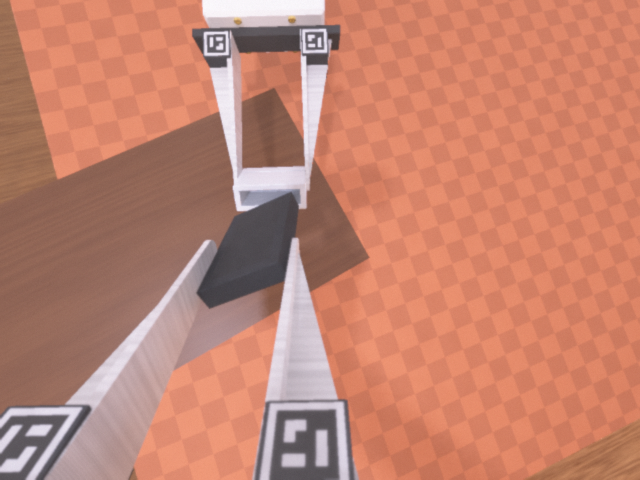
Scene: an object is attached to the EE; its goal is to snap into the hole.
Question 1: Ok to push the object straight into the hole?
Not yet. Twist the object 23° clockwise, as seen from its back end. Then guide it straight in.
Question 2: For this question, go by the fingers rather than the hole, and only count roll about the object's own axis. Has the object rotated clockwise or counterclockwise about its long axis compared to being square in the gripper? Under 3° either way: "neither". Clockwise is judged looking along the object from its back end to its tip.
Counterclockwise
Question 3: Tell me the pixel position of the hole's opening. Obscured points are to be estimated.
[270, 197]
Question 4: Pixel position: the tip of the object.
[266, 210]
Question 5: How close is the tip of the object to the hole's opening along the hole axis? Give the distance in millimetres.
18.9 mm
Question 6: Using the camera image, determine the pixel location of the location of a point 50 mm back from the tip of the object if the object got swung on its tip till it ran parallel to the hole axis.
[252, 261]
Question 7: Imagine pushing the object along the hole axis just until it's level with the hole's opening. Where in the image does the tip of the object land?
[270, 197]
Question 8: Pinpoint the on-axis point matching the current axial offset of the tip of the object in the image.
[266, 210]
